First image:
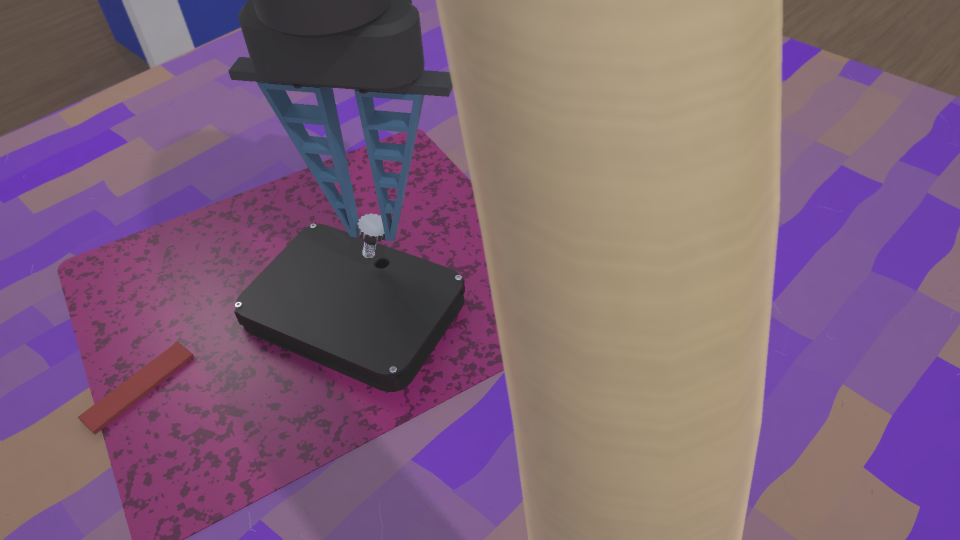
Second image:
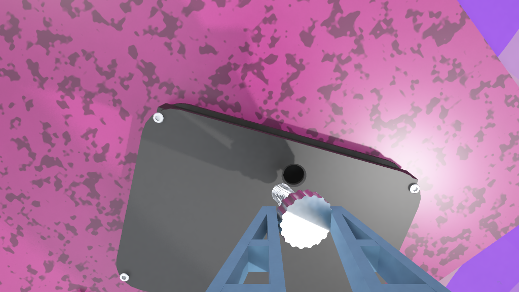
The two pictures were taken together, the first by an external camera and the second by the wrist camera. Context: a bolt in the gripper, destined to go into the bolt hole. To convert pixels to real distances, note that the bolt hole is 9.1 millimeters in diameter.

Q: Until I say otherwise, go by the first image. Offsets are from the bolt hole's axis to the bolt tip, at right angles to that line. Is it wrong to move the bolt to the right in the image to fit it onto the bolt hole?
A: No
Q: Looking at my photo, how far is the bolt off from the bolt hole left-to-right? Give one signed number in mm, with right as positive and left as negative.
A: -7.1 mm
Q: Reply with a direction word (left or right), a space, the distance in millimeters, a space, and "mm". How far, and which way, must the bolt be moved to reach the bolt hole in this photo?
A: right 7.1 mm
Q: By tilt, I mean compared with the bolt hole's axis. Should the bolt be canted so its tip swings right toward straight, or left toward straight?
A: Right
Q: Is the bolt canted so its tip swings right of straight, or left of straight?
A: Left
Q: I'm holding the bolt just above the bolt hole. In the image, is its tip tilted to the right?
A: No
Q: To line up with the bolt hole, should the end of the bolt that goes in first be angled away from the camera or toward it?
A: toward
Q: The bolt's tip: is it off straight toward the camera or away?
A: Away, by 6.6°.
